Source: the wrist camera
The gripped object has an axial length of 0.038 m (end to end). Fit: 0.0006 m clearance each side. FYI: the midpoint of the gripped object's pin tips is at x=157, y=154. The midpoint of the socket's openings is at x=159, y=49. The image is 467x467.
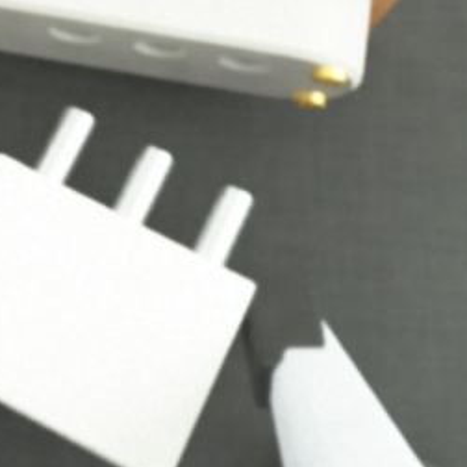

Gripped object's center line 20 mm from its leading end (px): x=92, y=286
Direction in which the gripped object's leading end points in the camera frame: [0.45, -0.82, 0.34]
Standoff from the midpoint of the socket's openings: 13.9 mm
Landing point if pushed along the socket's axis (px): x=173, y=58
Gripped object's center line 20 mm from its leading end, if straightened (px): x=134, y=302
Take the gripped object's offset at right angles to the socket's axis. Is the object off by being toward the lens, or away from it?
Away from the lens, 3.4 mm.
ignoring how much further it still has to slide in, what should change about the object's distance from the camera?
make it closer
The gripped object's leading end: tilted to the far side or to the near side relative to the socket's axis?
Far side
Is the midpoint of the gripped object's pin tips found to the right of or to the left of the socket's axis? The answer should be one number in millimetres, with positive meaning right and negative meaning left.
2.0
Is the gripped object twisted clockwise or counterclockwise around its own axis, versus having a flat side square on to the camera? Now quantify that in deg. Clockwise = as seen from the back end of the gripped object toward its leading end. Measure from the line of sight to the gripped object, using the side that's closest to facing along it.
2 degrees counterclockwise
